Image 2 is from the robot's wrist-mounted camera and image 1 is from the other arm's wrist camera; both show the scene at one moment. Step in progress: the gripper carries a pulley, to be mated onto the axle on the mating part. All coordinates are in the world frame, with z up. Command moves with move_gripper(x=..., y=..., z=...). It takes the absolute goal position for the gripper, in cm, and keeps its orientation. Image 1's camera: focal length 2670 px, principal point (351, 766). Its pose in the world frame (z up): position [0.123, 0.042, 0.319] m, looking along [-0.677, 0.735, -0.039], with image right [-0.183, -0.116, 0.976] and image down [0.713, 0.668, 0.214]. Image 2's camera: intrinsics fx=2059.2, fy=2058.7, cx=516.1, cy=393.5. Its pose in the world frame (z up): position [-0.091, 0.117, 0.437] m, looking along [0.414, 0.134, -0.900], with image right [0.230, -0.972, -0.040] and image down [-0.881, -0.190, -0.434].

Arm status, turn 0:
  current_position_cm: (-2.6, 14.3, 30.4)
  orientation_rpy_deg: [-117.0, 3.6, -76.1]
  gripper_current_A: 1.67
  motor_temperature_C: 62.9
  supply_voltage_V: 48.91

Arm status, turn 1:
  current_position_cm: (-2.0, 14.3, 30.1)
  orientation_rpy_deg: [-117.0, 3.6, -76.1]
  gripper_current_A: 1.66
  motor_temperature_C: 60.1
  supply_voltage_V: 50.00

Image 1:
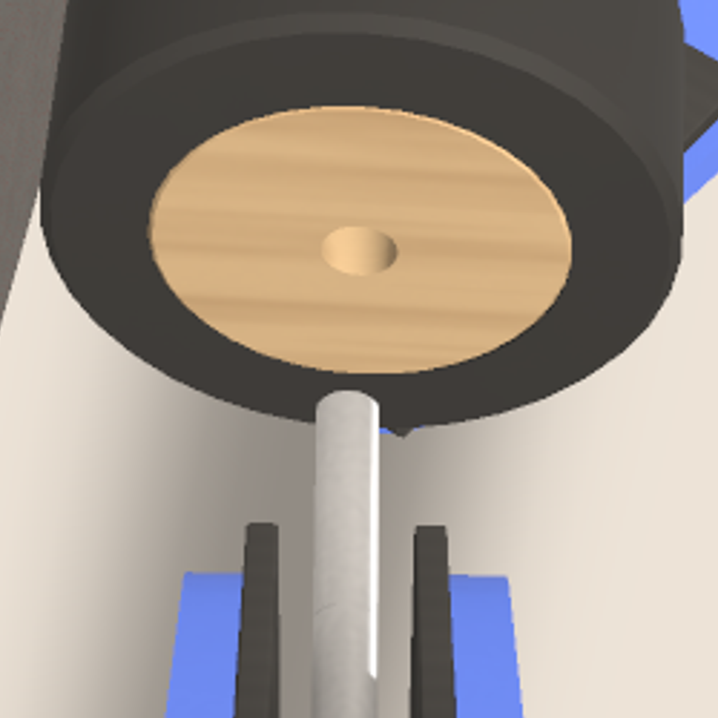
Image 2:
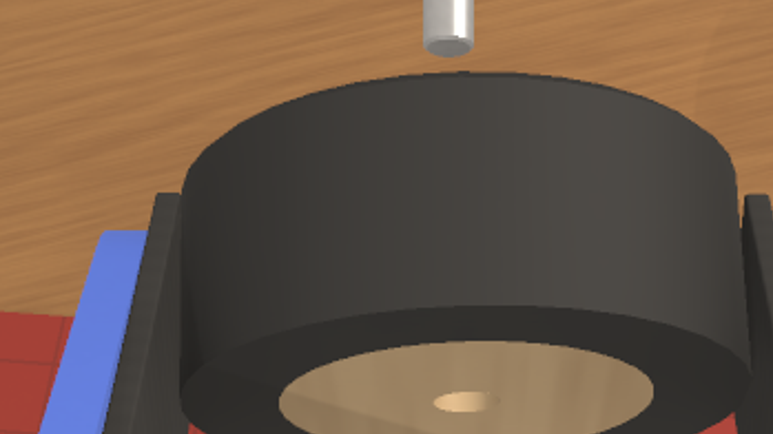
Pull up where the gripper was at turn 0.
(-2.6, 14.3, 30.4)
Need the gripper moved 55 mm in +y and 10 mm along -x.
move_gripper(x=-3.0, y=19.8, z=30.1)
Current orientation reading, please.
[-117.0, 3.6, -76.1]
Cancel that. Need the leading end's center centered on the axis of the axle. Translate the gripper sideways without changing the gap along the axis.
move_gripper(x=-2.0, y=14.4, z=30.0)
